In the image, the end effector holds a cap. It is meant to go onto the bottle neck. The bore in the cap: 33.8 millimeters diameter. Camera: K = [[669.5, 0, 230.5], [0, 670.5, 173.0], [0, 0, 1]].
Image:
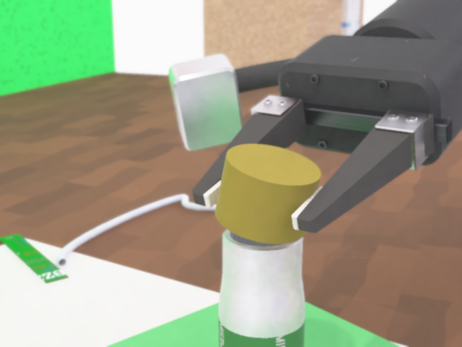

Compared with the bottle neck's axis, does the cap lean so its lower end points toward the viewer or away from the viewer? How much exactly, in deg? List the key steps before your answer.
If it were straight, the cap would be seen about 70° from end-on
It's seen about 63° from end-on
Its back end leans 70 - 63 = 7° toward the viewer, so its lower end points away from the viewer
Answer: away, 7 degrees
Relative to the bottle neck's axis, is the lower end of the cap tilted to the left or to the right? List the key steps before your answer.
Lower end at [260, 220]
20 mm back along its center line: [271, 174]
If it were straight, that would be at [260, 171]
The difference has a component of 10.2 px to the right
At about 2.59 px/mm, that's 10.2 / 2.59 = 3.9 mm
Its back end leans asin(3.9 / 20) = 11° that way, so its lower end points to the left
Answer: left
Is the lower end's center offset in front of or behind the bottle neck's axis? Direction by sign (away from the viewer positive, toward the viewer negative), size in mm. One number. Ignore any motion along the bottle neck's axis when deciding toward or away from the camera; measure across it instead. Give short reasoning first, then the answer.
Lower end at [260, 220], bottle neck at [262, 234]
Gap along the axis ≈ 6.8 mm
Pushed straight on, it lands at [260, 236]
Its miss has a component of 2.1 px toward the viewer
Scale that way ≈ 0.9 px/mm
Offset = 2.1 / 0.9 = 2.3 mm
Answer: -2.3
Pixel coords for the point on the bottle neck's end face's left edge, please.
[224, 233]
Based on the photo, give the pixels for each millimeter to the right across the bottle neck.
2.5
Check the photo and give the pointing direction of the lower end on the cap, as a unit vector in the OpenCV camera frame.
[-0.19, 0.90, 0.40]
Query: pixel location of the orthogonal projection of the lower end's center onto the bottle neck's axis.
[262, 218]
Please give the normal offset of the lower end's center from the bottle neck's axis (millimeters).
2.5 mm
